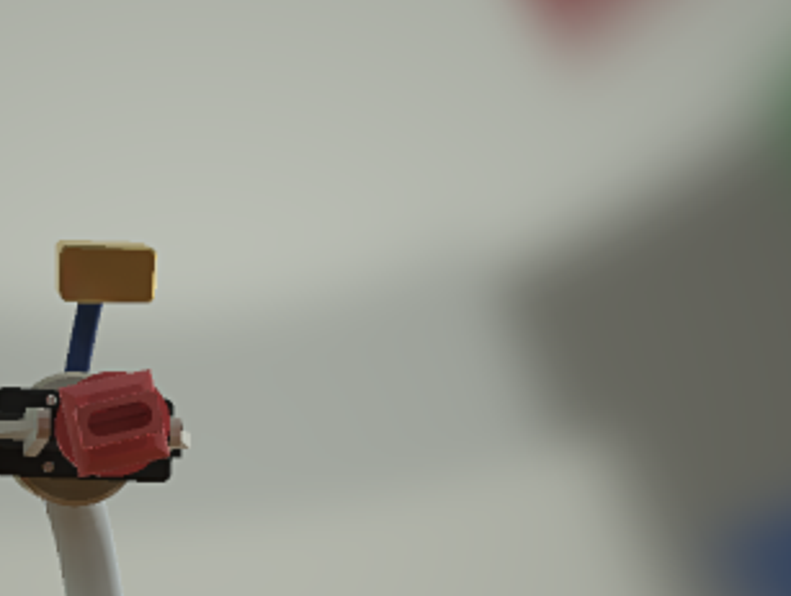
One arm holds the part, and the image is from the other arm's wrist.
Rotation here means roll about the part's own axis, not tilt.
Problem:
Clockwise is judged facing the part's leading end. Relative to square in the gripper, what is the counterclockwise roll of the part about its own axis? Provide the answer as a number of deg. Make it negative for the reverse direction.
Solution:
+16

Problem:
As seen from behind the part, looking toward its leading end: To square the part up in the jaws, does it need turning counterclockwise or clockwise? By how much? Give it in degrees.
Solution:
counterclockwise, 16°

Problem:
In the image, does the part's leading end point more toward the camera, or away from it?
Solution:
toward

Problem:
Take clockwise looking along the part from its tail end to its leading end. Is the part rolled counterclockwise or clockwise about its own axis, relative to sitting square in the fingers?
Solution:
clockwise

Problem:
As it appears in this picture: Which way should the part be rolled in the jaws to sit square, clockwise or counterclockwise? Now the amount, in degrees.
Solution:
clockwise, 16°
